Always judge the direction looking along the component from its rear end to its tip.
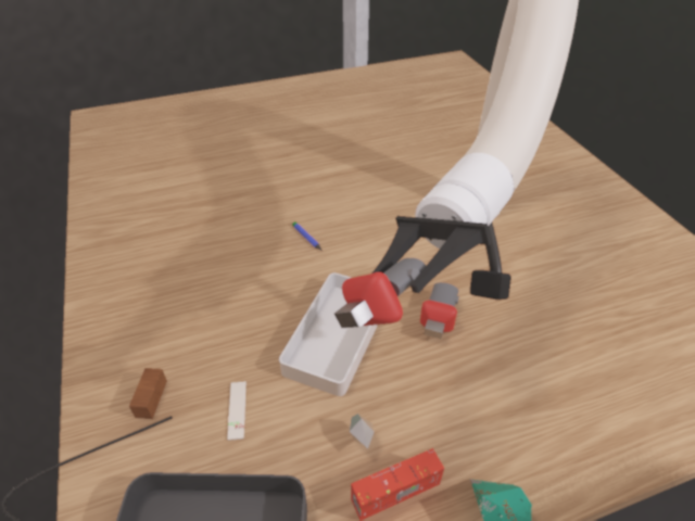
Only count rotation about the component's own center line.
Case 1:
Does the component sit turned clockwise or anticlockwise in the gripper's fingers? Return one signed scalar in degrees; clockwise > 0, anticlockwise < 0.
+19.2
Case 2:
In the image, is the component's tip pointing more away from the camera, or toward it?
Toward
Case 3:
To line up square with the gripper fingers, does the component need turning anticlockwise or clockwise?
Anticlockwise
